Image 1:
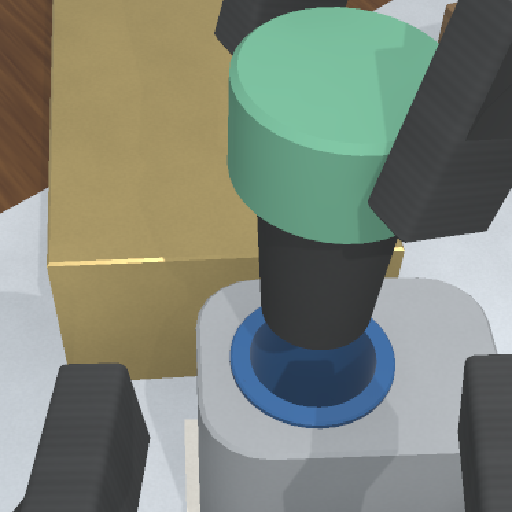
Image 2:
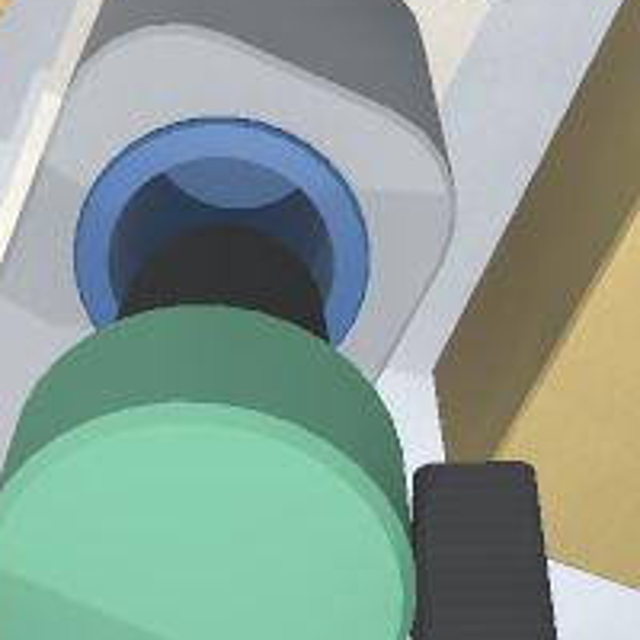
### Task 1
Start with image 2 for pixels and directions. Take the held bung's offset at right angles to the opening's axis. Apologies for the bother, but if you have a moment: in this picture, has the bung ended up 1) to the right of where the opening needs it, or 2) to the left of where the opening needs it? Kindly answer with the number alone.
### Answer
1
